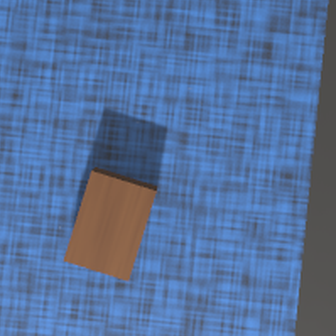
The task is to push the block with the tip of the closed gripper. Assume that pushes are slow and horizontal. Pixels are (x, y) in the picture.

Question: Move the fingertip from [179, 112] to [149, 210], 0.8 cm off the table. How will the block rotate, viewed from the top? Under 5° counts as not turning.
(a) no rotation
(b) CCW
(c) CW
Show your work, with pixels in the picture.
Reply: In the picture, it goes mostly down.
The center of mass is at [111, 222].
The push's line passes right of the center of mass.
Pushing down, right of the center of mass, turns it clockwise.
Answer: c
